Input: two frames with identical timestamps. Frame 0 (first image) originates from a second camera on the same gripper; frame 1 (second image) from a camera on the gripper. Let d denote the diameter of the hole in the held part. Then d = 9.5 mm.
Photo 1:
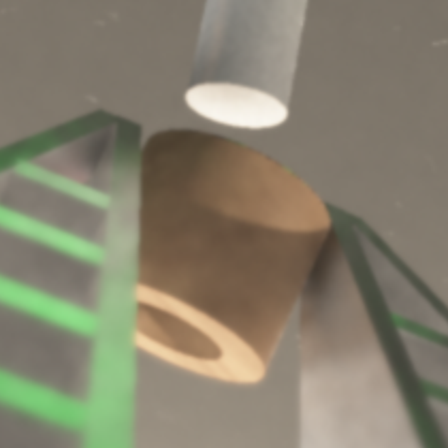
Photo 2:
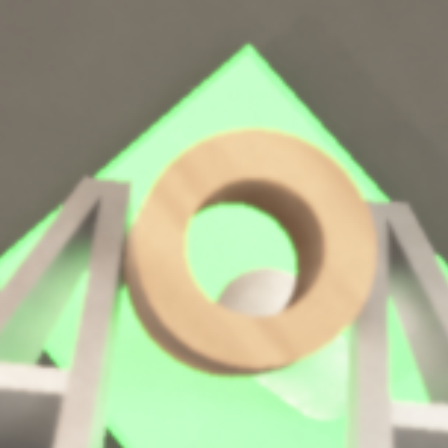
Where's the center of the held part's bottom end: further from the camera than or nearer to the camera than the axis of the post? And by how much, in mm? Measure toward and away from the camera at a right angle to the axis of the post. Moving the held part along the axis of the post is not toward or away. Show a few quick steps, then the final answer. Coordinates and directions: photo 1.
Leading end at (237, 184), post at (236, 105)
Gap along the axis ≈ 5.3 mm
Pushed straight on, it lands at (249, 124)
Its miss has a component of 16.0 px further from the camera
Scale that way ≈ 4.59 px/mm
Offset = 16.0 / 4.59 = 3.5 mm
Answer: 3.5 mm further

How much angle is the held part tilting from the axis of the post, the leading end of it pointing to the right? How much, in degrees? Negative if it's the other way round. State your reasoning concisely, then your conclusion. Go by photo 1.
Leading end at (237, 184)
10 mm back along its center line: (186, 290)
If it were straight, that would be at (215, 302)
The difference has a component of 30.6 px to the left
At about 12.73 px/mm, that's 30.6 / 12.73 = 2.4 mm
Its back end leans asin(2.4 / 10) = 14° that way, so its leading end points to the right
Answer: 14

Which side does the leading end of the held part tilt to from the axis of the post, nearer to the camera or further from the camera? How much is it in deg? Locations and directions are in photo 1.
3 deg further
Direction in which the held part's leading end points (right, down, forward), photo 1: [0.41, -0.81, 0.43]
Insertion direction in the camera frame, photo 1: [0.18, -0.90, 0.39]
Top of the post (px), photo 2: (264, 320)
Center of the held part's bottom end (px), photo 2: (232, 268)
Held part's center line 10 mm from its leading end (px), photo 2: (249, 252)
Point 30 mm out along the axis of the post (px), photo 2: (210, 267)
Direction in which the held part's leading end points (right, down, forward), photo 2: [0.01, 0.16, 0.99]
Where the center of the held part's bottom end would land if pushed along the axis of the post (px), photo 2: (240, 277)
